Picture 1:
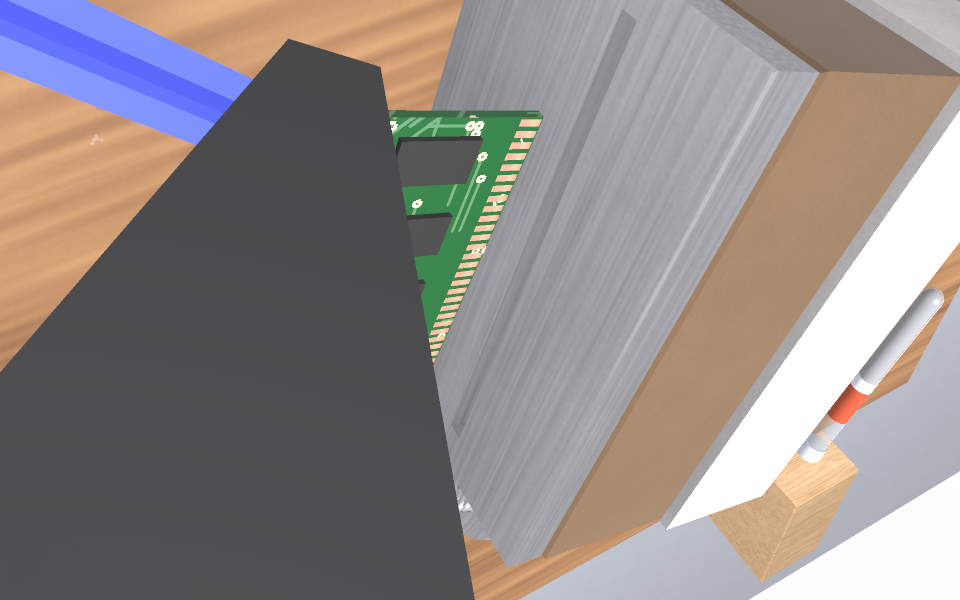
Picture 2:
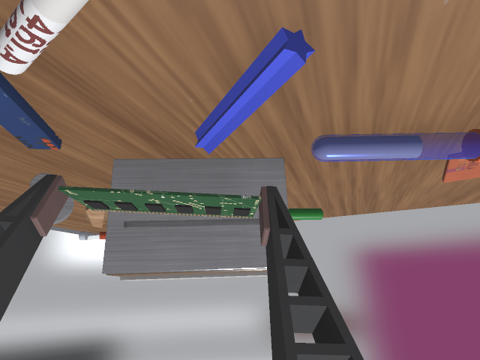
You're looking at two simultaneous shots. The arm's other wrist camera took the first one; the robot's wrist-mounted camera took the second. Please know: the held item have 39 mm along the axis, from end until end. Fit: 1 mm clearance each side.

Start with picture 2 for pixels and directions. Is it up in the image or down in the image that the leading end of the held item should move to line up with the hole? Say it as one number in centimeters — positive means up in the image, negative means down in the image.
-0.34

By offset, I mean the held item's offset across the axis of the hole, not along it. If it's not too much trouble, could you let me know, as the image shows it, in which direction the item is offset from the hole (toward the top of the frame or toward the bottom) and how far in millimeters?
Toward the top of the frame, 3.4 mm

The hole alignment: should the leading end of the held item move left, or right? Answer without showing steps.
right

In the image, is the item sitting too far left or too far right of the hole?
Left

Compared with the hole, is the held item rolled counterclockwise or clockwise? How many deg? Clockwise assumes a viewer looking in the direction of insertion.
4° clockwise

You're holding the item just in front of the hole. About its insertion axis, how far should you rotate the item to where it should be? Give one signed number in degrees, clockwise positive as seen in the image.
-4°

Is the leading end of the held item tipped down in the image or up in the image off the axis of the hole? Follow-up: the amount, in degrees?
0°

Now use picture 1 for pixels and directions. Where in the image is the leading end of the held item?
(452, 316)

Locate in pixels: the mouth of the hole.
(527, 259)

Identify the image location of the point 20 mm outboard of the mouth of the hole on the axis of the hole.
(423, 271)

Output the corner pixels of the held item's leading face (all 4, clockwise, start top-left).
(534, 122), (539, 128), (393, 457), (390, 450)

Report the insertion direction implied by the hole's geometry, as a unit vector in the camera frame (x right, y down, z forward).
[0.83, -0.11, 0.55]

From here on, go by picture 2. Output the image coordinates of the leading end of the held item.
(173, 213)

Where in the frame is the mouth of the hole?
(202, 222)

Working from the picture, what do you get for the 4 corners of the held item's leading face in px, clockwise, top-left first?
(97, 208), (248, 215), (248, 218), (97, 211)

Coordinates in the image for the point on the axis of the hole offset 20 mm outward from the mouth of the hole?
(200, 214)

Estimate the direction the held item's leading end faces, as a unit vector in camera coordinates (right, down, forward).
[-0.06, 0.32, 0.94]

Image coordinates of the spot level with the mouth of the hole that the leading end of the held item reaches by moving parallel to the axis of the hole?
(175, 216)

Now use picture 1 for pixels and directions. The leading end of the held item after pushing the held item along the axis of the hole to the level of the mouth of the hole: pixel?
(488, 311)
